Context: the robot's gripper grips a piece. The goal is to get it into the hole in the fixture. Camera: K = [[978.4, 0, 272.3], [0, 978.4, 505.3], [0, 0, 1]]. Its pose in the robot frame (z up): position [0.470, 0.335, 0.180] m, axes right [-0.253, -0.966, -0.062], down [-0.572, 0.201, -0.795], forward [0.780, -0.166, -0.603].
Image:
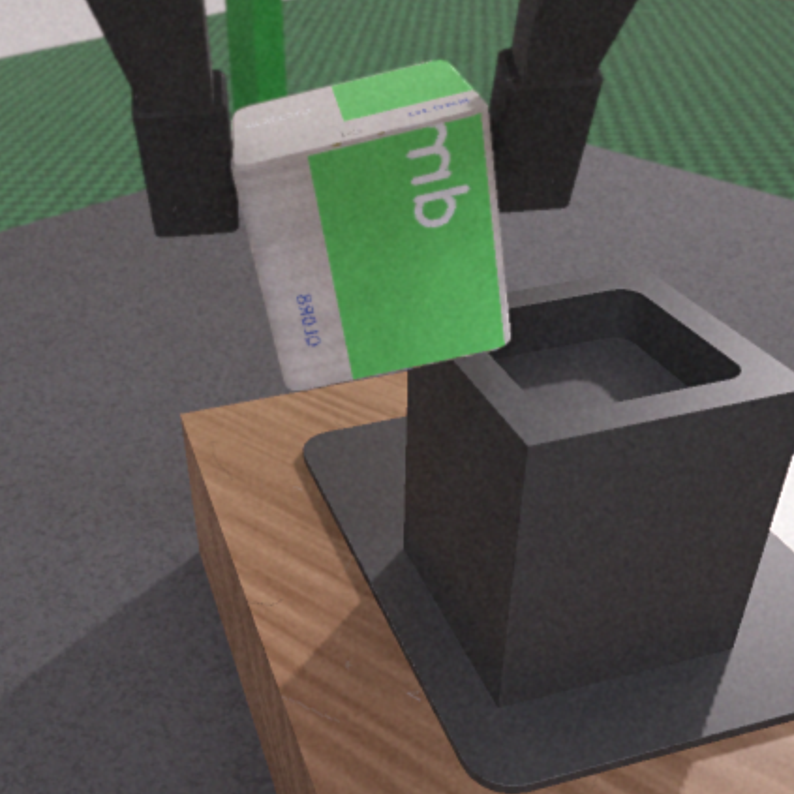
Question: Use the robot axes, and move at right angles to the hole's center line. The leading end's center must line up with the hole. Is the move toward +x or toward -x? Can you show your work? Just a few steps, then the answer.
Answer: Move to the right ≈ 28.2 mm, along [-0.45, -0.89, 0.00]
Move further from the camera ≈ 12.8 mm, along [0.89, -0.45, 0.00]
x: 28.2 × -0.45 + 12.8 × 0.89 = -1.3 mm
Answer: -x
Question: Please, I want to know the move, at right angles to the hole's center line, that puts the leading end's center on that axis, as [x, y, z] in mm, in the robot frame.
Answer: [-1.4, -30.9, 0.0]
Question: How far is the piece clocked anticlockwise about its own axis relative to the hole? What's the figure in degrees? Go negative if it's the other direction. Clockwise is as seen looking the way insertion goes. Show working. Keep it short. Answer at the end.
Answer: Across its leading end, its midline runs from [285, 347] to [487, 302]
Matched to the hole, that would run from [288, 356] to [480, 294]
So it's rolled about 13° clockwise
Answer: -13
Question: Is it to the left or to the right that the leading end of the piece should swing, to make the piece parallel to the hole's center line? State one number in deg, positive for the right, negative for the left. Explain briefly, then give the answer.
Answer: Leading end at [385, 325]
20 mm back along its center line: [359, 176]
If it were straight, that would be at [386, 174]
The difference has a component of 27.6 px to the left
At about 8.22 px/mm, that's 27.6 / 8.22 = 3.4 mm
Its back end leans asin(3.4 / 20) = 10° that way, so its leading end points to the right
Answer: -10
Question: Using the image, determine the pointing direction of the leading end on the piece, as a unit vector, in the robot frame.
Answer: [-0.08, -0.15, -0.99]
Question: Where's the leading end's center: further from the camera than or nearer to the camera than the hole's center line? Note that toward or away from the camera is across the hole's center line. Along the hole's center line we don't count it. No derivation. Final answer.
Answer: Nearer
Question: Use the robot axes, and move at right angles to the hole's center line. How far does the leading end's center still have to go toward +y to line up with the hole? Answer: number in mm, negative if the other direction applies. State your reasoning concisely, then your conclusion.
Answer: Move to the right ≈ 28.2 mm, along [-0.45, -0.89, 0.00]
Move further from the camera ≈ 12.8 mm, along [0.89, -0.45, 0.00]
y: 28.2 × -0.89 + 12.8 × -0.45 = -30.9 mm
Answer: -30.9
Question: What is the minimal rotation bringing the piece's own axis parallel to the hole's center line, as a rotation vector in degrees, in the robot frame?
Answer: [8, -5, 0]
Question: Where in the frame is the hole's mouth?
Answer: [594, 344]
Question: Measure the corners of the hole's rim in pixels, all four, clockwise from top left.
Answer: [454, 318], [632, 286], [752, 375], [547, 416]
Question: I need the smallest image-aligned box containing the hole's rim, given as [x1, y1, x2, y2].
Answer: [454, 286, 752, 416]
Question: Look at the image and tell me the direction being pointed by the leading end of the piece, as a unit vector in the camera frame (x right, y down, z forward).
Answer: [0.22, 0.80, 0.55]
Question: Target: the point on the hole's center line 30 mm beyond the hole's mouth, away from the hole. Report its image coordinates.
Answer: [627, 127]
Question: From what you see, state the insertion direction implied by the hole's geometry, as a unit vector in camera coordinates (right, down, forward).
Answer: [0.06, 0.80, 0.60]
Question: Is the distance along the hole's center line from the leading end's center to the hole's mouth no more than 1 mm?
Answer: No
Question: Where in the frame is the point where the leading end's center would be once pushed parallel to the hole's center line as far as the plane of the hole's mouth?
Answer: [384, 379]
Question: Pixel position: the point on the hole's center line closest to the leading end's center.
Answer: [602, 291]
